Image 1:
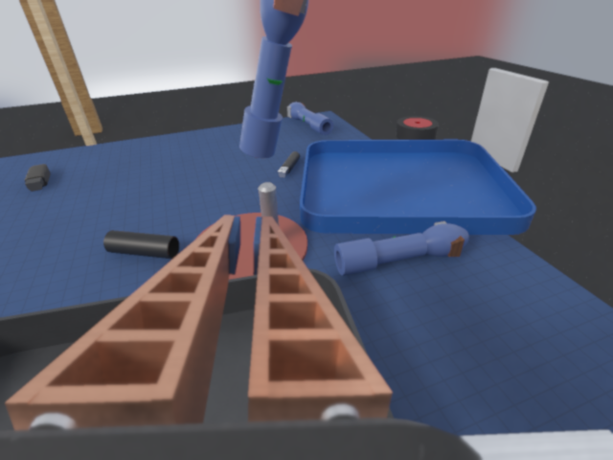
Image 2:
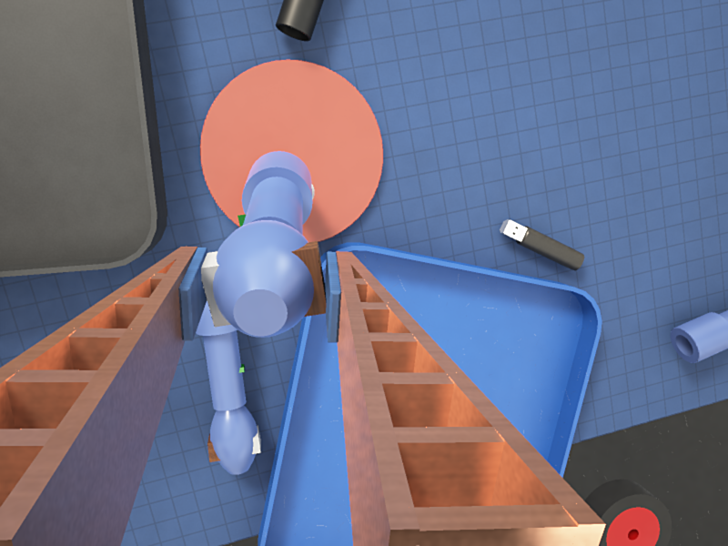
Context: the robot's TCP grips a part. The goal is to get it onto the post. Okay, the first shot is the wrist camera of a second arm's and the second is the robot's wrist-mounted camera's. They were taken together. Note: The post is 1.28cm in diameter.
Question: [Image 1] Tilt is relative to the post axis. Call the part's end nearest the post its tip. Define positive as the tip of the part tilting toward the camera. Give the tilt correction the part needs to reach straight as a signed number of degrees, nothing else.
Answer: 4.3

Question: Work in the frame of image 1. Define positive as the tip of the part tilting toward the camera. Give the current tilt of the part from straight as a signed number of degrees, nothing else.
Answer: -4.3

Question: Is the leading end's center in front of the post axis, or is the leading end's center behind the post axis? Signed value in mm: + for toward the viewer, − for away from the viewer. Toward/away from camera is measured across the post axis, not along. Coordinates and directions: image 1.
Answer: +9.4

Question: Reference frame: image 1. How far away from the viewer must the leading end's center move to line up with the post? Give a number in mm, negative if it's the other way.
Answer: +9.4

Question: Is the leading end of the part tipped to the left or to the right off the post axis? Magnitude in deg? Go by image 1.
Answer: Left, 15.5 degrees

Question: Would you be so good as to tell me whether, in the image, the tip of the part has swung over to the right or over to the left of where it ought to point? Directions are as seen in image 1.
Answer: It has swung 15.5° over to the left.

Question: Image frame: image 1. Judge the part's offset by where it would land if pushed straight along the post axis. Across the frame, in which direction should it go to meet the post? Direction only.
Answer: right
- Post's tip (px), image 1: [266, 185]
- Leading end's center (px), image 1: [257, 149]
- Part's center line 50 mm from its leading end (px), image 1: [271, 71]
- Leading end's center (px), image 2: [280, 182]
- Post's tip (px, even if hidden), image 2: [300, 192]
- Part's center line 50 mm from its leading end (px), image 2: [273, 227]
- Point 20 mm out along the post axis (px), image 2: [303, 192]
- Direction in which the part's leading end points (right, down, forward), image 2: [-0.10, -0.41, 0.91]
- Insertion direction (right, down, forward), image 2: [-0.18, -0.15, 0.97]
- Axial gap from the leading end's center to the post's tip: 31.7 mm
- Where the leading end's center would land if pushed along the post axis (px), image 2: [277, 182]
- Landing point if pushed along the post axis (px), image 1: [262, 192]

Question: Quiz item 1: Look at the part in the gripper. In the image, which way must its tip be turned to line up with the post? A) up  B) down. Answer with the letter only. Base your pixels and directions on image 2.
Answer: B
